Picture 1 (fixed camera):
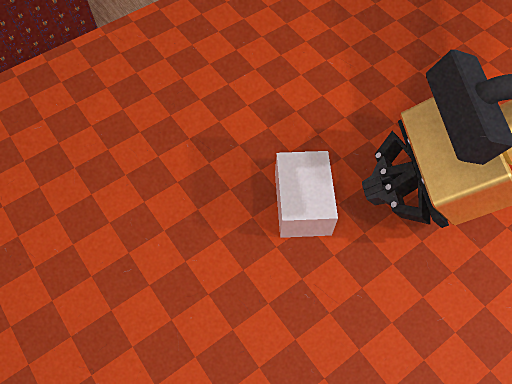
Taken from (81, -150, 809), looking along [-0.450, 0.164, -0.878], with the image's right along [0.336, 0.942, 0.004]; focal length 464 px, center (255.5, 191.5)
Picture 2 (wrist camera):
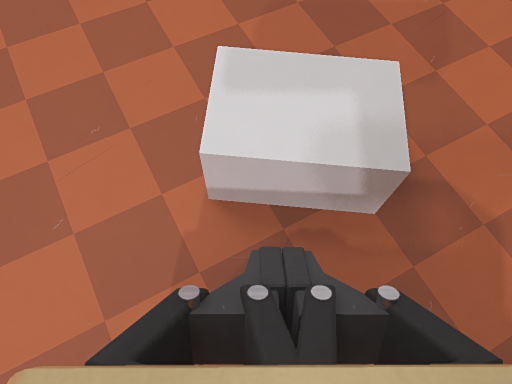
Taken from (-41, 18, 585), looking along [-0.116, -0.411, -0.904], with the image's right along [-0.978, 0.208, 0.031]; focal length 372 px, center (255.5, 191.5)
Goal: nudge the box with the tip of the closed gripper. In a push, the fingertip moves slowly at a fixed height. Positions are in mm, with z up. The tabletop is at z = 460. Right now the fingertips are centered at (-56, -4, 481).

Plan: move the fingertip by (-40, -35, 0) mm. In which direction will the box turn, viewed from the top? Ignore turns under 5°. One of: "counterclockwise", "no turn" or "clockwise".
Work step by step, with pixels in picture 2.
The push goes from (279, 273) to (372, 145).
In picture 2, it goes mostly up.
The center of mass is at (299, 133). Projected to the push's height, it's at (301, 125).
The push's line passes right of the center of mass.
Pushing up, right of the center of mass, turns it counterclockwise.
Answer: counterclockwise
